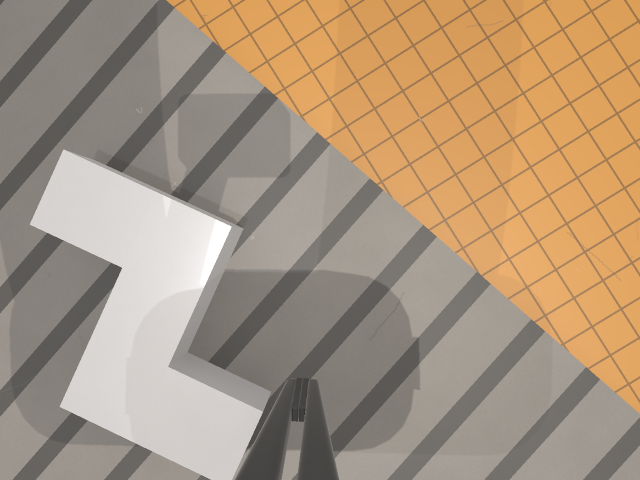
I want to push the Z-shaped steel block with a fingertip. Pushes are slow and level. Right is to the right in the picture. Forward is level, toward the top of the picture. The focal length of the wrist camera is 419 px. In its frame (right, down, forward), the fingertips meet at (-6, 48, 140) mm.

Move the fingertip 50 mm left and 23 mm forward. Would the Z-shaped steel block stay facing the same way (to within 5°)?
Yes.
